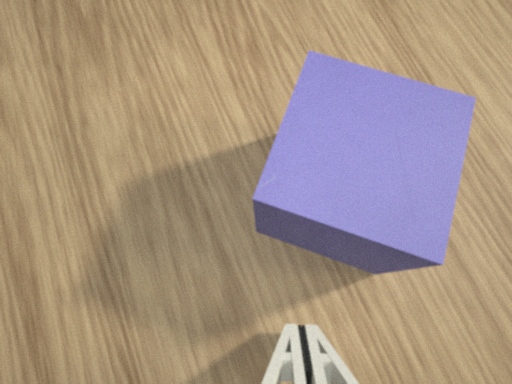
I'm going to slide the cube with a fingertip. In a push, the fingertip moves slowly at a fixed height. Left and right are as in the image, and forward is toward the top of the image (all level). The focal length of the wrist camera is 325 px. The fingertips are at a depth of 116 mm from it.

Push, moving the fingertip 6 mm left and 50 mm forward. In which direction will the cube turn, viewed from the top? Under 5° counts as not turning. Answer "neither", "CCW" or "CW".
CW

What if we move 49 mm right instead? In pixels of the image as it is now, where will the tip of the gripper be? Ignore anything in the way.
(439, 334)

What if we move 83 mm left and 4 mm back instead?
(69, 344)
